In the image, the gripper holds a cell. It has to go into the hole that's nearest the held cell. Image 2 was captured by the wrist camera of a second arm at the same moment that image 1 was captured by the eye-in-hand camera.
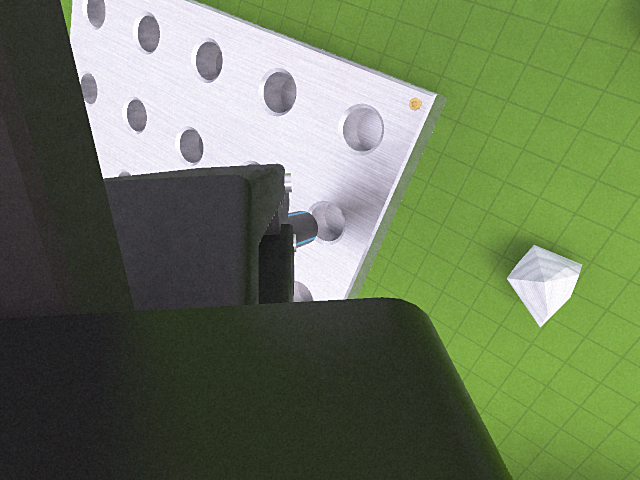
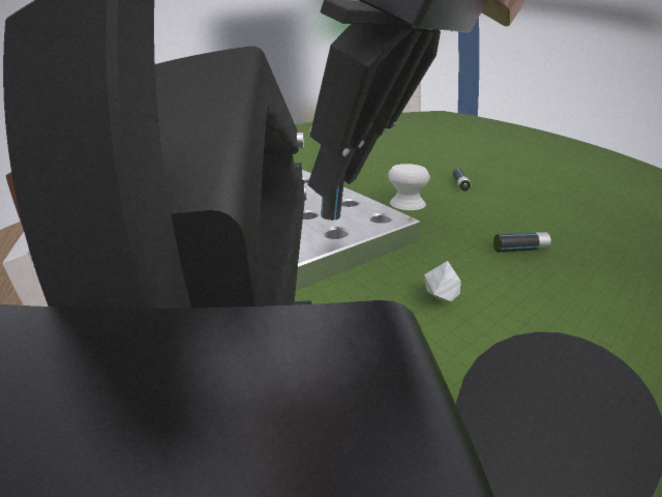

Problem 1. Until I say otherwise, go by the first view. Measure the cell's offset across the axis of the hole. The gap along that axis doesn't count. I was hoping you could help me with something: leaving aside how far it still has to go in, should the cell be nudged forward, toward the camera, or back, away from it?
forward
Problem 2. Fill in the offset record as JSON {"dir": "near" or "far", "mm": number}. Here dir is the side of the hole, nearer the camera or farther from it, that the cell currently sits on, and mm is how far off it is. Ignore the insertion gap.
{"dir": "far", "mm": 4}
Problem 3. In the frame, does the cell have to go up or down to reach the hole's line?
It has to go down in the frame.
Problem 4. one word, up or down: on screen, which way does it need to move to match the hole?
down
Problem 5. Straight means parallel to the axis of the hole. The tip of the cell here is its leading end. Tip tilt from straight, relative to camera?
7° away from the camera.
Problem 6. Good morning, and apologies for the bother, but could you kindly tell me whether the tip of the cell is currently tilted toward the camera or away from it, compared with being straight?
Away
